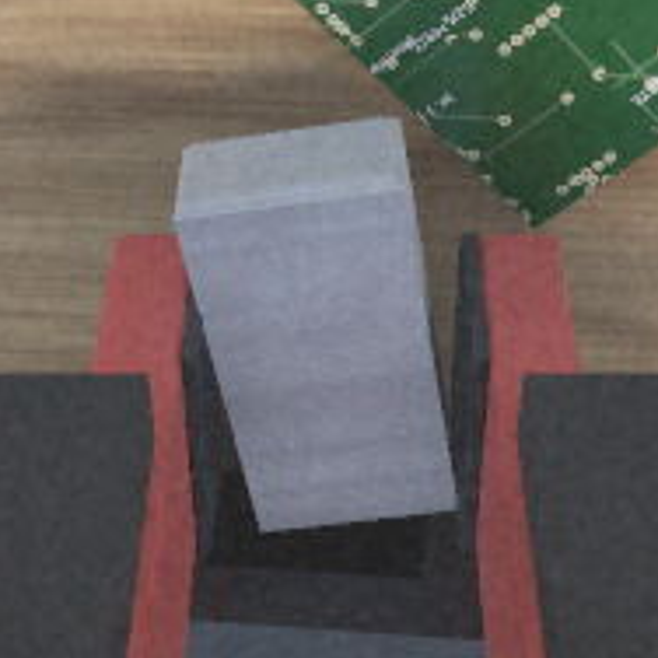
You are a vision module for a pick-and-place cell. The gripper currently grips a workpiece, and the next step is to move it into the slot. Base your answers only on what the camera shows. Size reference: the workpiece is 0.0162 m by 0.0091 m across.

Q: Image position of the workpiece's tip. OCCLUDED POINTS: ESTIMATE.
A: (360, 489)
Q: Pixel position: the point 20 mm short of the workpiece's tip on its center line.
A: (319, 303)
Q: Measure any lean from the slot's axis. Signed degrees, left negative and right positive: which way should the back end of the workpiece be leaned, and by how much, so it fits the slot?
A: +10°
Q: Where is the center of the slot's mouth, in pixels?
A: (319, 523)
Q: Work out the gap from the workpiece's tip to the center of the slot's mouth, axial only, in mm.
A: 4.2
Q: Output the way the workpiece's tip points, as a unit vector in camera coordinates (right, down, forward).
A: [0.17, 0.77, 0.62]
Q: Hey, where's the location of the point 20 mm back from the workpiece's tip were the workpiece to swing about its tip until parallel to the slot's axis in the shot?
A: (363, 303)
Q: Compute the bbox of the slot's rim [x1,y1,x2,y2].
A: [204, 471, 428, 579]
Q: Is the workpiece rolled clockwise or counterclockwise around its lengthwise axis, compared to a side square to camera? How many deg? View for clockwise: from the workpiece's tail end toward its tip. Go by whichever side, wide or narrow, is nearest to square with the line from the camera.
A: 8° clockwise
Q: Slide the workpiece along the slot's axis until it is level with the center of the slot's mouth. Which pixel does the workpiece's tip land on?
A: (360, 524)
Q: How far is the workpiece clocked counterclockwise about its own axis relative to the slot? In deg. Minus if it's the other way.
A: 5
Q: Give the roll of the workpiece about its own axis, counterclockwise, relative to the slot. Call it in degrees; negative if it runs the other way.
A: 5
